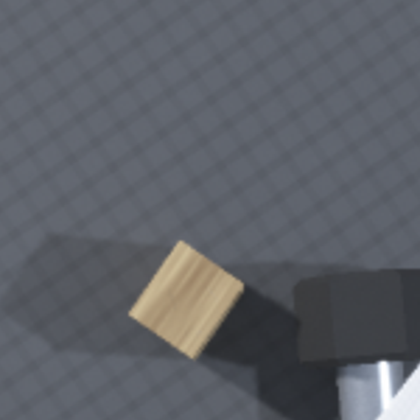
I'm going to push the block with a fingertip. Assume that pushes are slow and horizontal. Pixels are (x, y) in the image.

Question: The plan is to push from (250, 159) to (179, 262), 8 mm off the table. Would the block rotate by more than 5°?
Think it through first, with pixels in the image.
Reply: In the image, it goes mostly down.
The center of mass is at (187, 301).
The push's line passes left of the center of mass.
Pushing down, left of the center of mass, turns it counterclockwise.
Answer: Yes
